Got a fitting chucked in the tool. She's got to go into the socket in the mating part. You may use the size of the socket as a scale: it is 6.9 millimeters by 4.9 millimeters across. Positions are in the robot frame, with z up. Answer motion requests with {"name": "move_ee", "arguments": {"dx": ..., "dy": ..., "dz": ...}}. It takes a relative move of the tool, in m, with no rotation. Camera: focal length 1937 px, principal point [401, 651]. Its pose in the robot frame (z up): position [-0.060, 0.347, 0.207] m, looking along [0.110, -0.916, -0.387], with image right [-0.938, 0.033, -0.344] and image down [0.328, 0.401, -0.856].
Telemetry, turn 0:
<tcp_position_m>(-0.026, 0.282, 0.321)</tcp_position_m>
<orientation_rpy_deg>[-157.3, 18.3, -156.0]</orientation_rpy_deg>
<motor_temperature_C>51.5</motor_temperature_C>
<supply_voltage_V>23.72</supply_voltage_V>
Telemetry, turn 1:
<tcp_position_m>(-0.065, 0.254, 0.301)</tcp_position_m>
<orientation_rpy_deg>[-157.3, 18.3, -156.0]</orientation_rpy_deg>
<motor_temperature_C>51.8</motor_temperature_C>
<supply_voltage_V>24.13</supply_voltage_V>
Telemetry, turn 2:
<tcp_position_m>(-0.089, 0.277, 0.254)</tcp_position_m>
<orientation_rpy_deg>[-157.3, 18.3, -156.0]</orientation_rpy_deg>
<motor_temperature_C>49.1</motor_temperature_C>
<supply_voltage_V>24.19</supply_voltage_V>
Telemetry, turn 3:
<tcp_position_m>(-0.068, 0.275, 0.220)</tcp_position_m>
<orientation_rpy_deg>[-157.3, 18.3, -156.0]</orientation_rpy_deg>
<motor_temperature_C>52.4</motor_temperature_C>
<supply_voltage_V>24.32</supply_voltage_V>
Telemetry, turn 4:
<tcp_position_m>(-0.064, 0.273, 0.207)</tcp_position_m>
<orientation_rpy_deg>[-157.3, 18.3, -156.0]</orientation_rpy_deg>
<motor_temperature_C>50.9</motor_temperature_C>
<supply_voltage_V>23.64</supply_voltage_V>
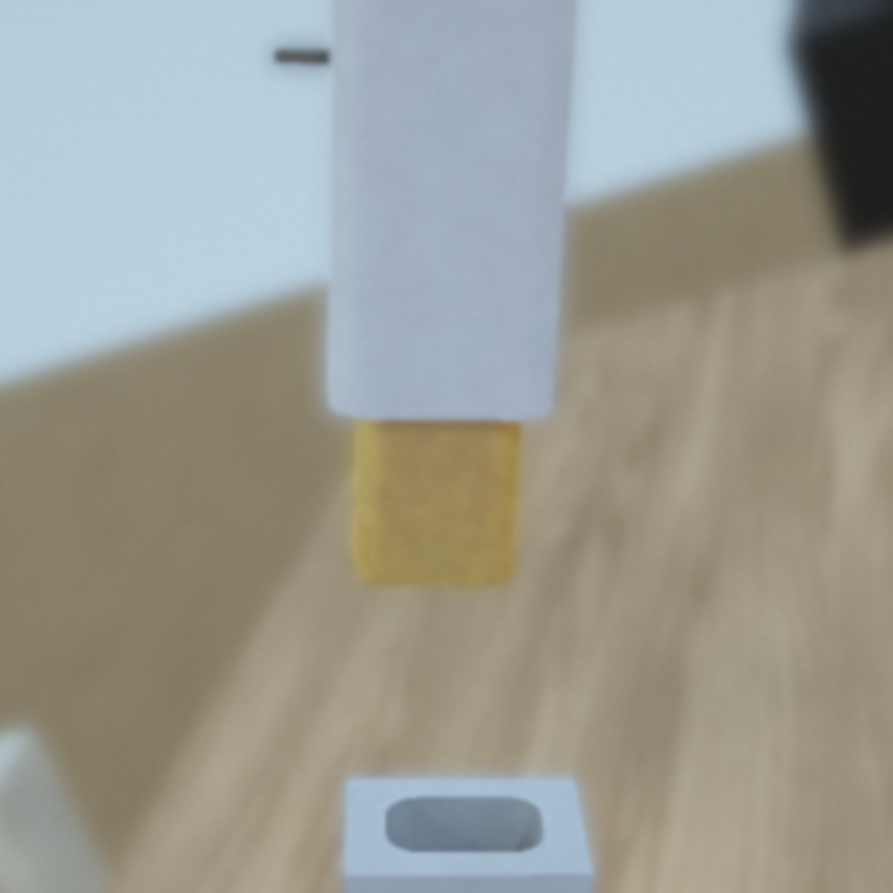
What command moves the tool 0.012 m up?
{"name": "move_ee", "arguments": {"dx": 0.000, "dy": 0.000, "dz": 0.012}}

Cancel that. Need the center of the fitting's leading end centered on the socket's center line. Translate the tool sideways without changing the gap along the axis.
{"name": "move_ee", "arguments": {"dx": -0.001, "dy": 0.000, "dz": -0.001}}

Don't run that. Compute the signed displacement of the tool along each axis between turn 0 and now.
(-0.038, -0.009, -0.114)
